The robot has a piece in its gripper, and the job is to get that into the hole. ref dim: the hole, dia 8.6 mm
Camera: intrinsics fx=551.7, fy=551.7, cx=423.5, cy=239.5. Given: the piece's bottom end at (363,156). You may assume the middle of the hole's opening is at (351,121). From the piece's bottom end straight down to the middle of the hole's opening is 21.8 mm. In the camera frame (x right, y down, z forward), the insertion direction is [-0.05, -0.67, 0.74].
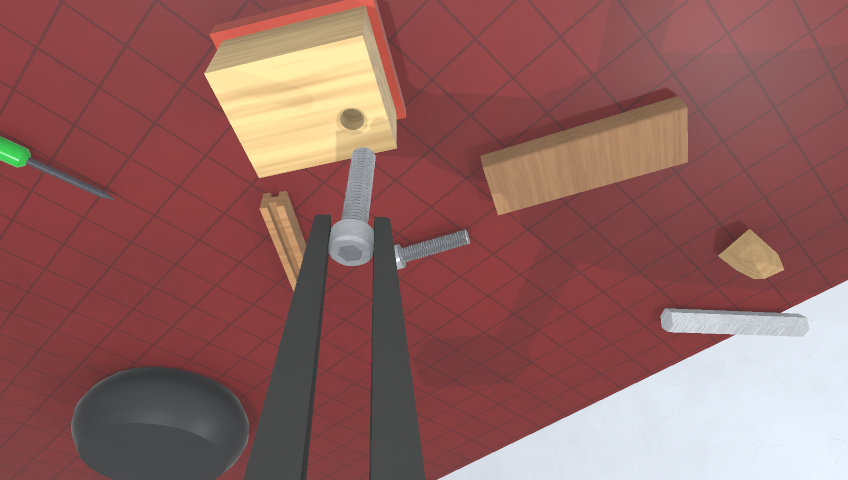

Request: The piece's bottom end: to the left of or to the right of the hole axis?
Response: Right
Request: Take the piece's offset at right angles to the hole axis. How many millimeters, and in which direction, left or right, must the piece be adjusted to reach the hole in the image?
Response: 5 mm, left
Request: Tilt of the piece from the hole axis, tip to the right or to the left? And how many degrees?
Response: Right, 3 deg
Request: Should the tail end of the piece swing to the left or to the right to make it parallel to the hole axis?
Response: Right
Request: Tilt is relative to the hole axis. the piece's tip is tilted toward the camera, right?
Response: yes
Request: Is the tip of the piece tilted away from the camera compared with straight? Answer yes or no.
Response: no
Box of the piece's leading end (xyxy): [352, 146, 375, 165]
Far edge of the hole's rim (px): (351,131)
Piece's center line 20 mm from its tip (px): (358,197)
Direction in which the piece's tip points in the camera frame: [0.01, -0.73, 0.68]
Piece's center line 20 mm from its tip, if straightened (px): (361,193)
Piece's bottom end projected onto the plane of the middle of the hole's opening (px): (366,121)
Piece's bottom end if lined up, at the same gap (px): (348,155)
